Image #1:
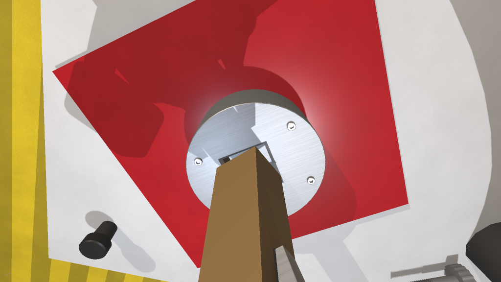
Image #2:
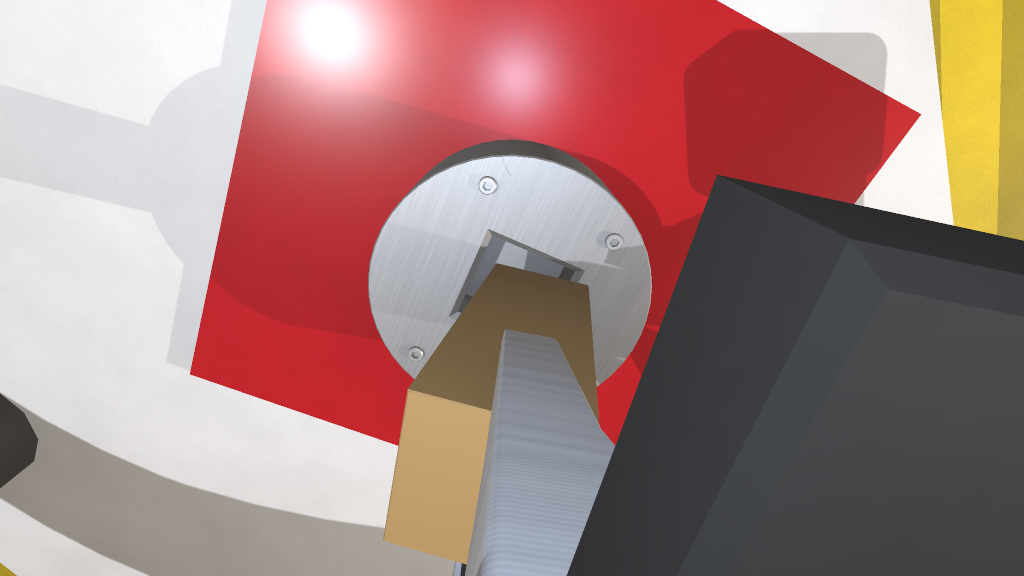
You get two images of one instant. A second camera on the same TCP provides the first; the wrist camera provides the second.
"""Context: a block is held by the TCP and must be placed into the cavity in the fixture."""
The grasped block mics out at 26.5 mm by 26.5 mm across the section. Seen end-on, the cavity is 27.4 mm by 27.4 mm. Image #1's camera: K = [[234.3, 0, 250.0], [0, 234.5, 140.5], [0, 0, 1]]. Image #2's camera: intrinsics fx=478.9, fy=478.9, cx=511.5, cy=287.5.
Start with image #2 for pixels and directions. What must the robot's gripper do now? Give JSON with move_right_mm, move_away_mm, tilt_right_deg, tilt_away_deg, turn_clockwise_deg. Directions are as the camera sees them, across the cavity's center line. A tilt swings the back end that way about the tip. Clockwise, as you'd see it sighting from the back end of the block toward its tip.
{"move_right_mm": -4.7, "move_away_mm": -3.0, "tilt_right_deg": 7, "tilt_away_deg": 8, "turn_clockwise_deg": 12}
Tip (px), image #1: (249, 171)
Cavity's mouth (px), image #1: (251, 171)
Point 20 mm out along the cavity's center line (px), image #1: (252, 190)
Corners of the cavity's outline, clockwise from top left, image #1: (222, 160), (264, 144), (279, 180), (240, 194)
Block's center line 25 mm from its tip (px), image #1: (249, 206)
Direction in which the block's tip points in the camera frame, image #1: [-0.01, -0.56, 0.83]
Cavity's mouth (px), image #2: (515, 294)
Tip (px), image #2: (531, 317)
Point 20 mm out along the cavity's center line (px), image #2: (515, 325)
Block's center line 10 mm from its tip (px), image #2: (528, 329)
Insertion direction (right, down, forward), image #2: [0.01, -0.40, 0.92]
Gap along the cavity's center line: 9.6 mm
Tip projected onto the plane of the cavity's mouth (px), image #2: (531, 302)
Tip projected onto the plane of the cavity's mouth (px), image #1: (249, 163)
